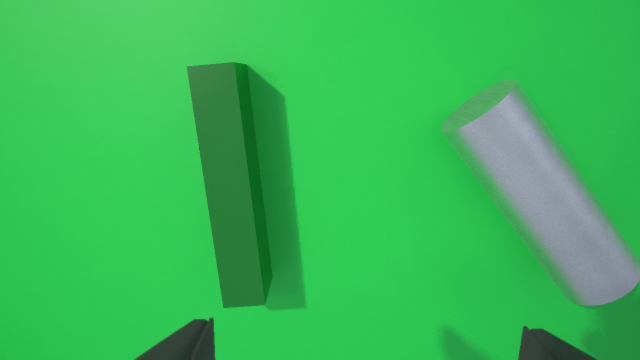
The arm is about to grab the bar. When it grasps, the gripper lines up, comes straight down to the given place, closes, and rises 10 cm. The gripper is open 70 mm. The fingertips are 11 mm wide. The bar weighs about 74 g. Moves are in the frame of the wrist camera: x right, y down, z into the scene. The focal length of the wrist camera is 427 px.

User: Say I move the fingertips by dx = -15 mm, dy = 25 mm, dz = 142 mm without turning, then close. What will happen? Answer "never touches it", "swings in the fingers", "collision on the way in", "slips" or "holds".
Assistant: collision on the way in

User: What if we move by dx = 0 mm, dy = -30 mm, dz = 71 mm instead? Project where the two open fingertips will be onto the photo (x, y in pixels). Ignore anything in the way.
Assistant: (258, 197) and (435, 202)

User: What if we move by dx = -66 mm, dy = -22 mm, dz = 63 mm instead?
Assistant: (79, 217) and (265, 222)

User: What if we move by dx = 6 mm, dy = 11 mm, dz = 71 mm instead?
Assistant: (273, 300) and (450, 305)
